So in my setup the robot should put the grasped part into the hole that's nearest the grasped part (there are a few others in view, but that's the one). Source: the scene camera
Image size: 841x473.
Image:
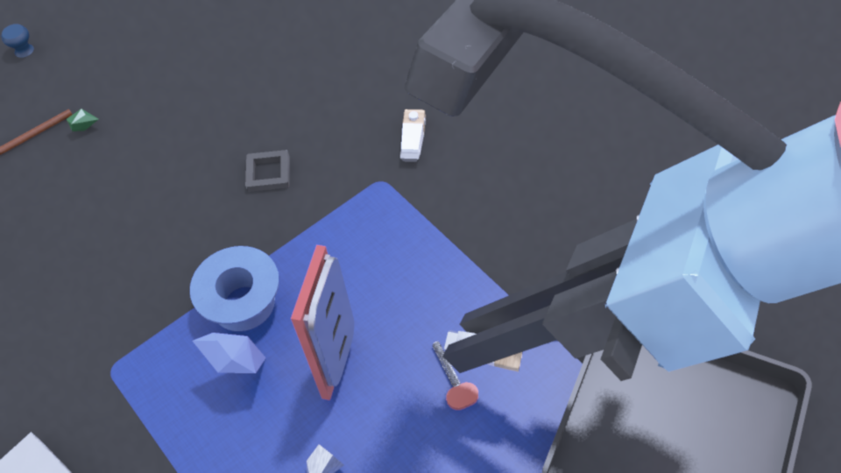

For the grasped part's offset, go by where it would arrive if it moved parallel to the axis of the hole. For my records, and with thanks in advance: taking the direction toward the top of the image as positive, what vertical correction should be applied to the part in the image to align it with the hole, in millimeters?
-2 mm
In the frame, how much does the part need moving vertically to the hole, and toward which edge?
2 mm, toward the bottom edge
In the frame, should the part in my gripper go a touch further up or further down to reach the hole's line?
down
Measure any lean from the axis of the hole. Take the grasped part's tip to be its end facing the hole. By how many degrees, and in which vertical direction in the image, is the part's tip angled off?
2° up
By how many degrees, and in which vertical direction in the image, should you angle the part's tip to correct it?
2° down
